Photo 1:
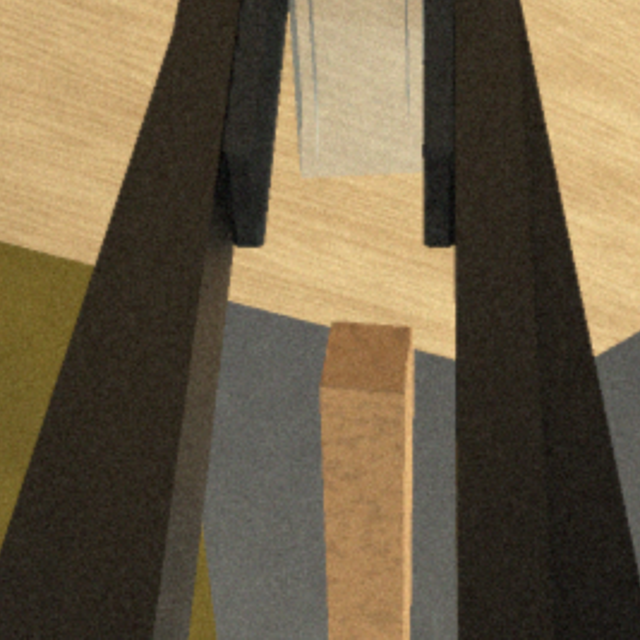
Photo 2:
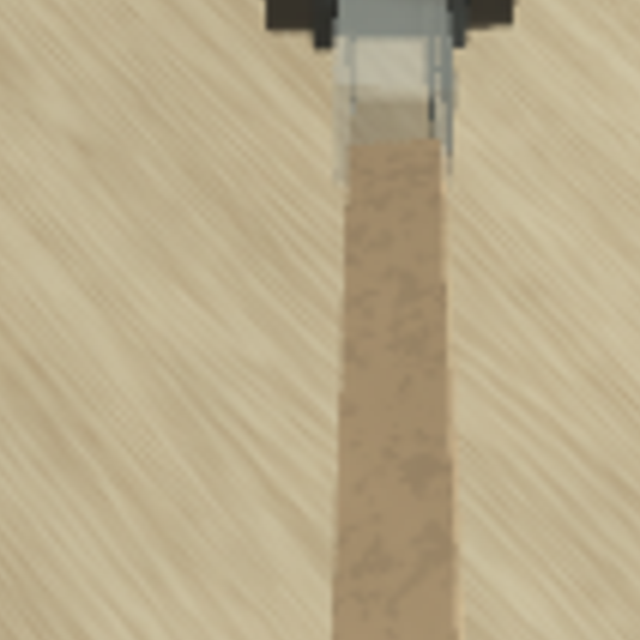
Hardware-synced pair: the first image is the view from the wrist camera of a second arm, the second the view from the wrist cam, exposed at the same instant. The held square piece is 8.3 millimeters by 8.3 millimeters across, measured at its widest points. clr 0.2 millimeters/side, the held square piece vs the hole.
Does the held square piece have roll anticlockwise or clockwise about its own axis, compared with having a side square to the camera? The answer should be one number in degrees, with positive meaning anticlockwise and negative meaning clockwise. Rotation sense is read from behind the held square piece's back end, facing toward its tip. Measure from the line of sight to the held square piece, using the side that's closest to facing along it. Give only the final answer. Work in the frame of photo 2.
6

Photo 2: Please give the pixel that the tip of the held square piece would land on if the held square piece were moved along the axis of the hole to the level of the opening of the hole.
(393, 57)

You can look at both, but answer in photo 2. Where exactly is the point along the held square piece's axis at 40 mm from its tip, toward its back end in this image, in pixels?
(400, 528)

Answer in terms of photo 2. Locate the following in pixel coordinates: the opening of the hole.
(393, 136)

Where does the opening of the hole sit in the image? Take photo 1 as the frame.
(363, 133)

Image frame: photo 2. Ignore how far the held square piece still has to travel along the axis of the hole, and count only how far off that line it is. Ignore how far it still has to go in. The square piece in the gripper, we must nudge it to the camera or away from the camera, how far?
Away from the camera, 9.4 mm.

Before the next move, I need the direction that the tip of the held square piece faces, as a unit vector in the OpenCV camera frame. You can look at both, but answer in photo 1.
[0.02, -0.81, -0.59]

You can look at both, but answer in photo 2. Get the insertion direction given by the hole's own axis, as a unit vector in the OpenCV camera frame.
[-0.02, -0.48, 0.87]

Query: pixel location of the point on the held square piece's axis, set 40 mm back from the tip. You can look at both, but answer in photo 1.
(370, 591)

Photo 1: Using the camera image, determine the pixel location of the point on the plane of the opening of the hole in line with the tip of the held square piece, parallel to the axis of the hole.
(360, 200)

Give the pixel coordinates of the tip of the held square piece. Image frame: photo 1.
(367, 355)

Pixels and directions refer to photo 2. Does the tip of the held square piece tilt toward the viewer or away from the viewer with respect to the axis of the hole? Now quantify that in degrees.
toward, 3°

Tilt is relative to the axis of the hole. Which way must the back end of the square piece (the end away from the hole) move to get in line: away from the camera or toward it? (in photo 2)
Toward it

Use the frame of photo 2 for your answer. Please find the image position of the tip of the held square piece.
(398, 176)

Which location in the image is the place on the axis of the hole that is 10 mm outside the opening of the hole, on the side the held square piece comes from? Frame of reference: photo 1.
(367, 211)

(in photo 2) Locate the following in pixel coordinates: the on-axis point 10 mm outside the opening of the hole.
(396, 194)

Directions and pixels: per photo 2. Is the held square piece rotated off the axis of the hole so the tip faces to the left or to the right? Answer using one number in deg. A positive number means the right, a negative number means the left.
2

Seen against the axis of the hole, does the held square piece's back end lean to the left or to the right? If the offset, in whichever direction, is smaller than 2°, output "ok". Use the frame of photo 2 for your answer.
ok

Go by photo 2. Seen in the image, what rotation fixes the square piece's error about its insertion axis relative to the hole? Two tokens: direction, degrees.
clockwise 9
